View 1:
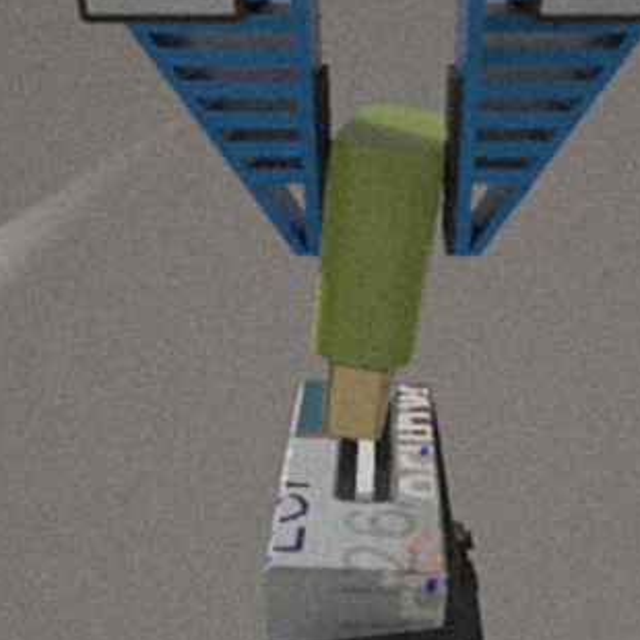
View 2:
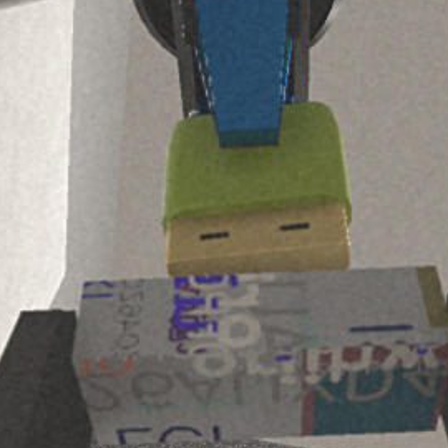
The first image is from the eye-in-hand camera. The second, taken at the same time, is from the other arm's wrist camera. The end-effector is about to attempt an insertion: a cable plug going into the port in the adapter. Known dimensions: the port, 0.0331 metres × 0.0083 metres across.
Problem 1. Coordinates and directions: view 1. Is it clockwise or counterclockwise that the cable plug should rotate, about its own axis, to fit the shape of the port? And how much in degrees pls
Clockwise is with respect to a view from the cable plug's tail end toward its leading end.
Counterclockwise, 6.3°
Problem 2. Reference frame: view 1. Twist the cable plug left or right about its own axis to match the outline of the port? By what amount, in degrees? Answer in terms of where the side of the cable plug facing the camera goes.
Right, 6.3°
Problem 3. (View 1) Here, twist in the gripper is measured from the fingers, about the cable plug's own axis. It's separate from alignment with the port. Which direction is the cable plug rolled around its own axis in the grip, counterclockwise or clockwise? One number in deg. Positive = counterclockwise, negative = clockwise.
-6.2
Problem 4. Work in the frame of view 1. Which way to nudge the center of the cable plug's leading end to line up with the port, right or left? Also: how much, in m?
Right, 0.0005 m
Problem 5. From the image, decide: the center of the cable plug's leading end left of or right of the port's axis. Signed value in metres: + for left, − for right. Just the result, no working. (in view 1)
0.0005
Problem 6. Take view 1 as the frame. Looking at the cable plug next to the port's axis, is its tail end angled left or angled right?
Right
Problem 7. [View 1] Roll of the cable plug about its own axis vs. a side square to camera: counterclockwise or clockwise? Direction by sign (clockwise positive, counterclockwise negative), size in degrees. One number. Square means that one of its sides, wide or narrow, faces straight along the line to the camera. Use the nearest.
4.4
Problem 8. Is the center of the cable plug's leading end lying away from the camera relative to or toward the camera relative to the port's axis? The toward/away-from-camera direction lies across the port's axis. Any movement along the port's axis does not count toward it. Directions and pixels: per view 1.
Toward
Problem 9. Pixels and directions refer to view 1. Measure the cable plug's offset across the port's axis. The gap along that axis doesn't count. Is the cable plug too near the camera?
Yes
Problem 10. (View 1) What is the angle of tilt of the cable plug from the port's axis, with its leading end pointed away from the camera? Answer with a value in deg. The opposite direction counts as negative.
-0.8
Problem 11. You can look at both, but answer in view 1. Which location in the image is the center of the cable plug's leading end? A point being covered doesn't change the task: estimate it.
(365, 386)
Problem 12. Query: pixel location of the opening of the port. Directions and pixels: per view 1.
(366, 443)
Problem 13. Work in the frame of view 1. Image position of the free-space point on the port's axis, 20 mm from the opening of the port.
(370, 322)
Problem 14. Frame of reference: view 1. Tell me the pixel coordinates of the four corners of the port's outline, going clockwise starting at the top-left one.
(344, 395), (392, 396), (393, 502), (334, 500)
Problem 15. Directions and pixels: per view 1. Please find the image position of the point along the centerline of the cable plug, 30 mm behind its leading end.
(391, 173)
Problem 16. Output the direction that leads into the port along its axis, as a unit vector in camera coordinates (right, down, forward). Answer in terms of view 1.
[-0.04, 0.85, 0.53]
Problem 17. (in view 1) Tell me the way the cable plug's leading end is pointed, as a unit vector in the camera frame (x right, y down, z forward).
[-0.13, 0.85, 0.51]
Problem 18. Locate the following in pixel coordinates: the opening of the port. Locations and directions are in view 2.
(289, 314)
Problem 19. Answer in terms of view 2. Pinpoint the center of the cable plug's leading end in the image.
(257, 266)
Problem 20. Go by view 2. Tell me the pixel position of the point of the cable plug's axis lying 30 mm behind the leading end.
(254, 151)
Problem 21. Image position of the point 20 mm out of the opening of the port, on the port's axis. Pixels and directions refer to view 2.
(282, 232)
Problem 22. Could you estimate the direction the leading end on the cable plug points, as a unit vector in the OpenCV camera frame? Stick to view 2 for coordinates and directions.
[0.01, 0.77, -0.64]
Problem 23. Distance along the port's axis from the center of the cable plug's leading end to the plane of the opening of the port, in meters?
0.0121 m
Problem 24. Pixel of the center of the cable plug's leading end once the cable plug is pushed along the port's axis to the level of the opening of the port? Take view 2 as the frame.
(260, 317)
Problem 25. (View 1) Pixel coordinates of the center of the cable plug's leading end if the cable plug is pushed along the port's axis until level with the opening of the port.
(362, 458)
